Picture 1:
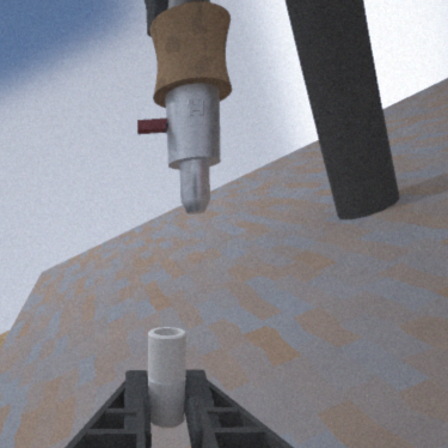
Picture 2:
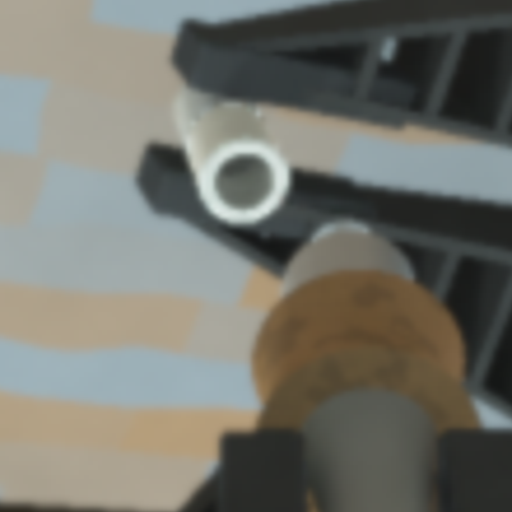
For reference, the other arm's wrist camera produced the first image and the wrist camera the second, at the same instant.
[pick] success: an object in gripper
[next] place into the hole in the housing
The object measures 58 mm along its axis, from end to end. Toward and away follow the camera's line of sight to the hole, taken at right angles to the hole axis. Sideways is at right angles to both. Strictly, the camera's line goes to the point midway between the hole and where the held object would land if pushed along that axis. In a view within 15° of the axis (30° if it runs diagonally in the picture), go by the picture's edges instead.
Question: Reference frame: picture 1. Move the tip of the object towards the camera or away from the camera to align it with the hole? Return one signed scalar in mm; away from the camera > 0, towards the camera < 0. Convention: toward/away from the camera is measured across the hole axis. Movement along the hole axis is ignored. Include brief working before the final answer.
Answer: Picture 1: tip at (195, 212), hole at (167, 331)
Picture 2: tip at (342, 243), hole at (244, 181)
Let g be the gap along the axis, d the offset away from picture 1's camera, and s the offset to the right in picture 1
s ≈ 6.0 mm
In picture 1 it looks 25.7 mm out along the axis: 0.96 g + 0.28 d - 0.01 s = 25.7
In picture 2 it looks 8.4 mm out along the axis: 0.39 g - 0.64 d - 0.66 s = 8.4
Solving: g = 27.6 mm, d = -2.5 mm
Final answer: 2.5
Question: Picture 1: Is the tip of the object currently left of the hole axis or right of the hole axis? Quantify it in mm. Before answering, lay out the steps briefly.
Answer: Tip at (195, 212), hole at (167, 331)
Gap along the axis ≈ 27.5 mm
Pushed straight in, it lands at (192, 335)
Its miss has a component of 25.3 px right
Scale that way ≈ 4.21 px/mm
Offset = 25.3 / 4.21 = 6.0 mm
Final answer: 6.0 mm right
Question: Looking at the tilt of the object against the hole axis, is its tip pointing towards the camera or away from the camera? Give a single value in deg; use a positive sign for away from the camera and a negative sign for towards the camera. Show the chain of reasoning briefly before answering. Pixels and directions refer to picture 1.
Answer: If it were straight, the object would be seen about 89° from end-on
It's seen about 97° from end-on
Its rear end leans 97 - 89 = 8° away from the camera, so its tip points towards the camera
Final answer: -8
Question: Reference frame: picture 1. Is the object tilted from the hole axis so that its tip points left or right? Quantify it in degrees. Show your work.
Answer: Tip at (195, 212)
30 mm back along its center line: (191, 61)
If it were straight, that would be at (200, 51)
The difference has a component of 8.7 px left
At about 5.05 px/mm, that's 8.7 / 5.05 = 1.7 mm
Its rear end leans asin(1.7 / 30) = 3° that way, so its tip points right
Final answer: 3° right
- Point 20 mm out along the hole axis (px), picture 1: (168, 247)
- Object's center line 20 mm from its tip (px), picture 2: (354, 344)
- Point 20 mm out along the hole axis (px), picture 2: (277, 259)
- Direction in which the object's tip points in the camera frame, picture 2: [0.03, -0.44, 0.90]
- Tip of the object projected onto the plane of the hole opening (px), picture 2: (288, 137)
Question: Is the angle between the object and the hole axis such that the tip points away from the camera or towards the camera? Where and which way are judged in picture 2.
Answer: Away
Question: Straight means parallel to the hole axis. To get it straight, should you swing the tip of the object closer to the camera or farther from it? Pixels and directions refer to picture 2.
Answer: closer
